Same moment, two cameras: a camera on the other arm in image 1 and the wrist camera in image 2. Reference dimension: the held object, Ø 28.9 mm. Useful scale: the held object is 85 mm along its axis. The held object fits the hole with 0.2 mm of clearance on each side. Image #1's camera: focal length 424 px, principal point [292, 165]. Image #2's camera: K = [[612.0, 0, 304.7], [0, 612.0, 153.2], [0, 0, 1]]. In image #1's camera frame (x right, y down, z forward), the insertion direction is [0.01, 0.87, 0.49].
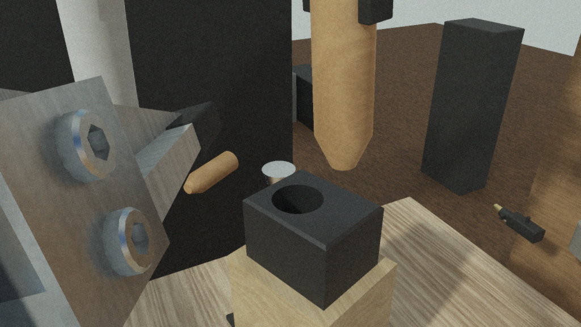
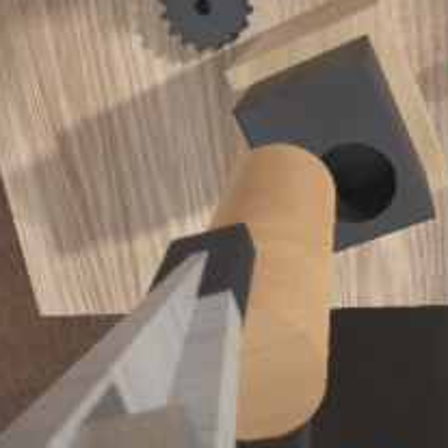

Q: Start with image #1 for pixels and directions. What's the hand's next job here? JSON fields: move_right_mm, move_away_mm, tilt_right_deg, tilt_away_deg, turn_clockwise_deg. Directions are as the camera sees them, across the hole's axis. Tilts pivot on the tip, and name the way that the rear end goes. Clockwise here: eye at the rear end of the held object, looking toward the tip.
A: {"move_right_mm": -23.8, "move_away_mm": 5.3, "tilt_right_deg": 3, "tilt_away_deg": -2, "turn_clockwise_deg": 0}
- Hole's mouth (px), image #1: [297, 198]
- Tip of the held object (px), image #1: [343, 164]
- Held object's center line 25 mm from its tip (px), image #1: [343, 118]
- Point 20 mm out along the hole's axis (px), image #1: [297, 167]
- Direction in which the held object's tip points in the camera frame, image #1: [0.05, 0.89, 0.46]
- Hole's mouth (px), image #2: [353, 183]
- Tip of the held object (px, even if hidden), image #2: [287, 167]
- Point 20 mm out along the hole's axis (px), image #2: [352, 208]
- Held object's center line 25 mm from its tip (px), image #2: [278, 207]
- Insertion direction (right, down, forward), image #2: [0.09, -0.34, 0.94]
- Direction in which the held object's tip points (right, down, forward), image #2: [0.07, -0.39, 0.92]
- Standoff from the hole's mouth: 2.54 cm
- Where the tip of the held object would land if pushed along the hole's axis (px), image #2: [296, 140]
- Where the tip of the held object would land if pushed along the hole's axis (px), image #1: [340, 205]
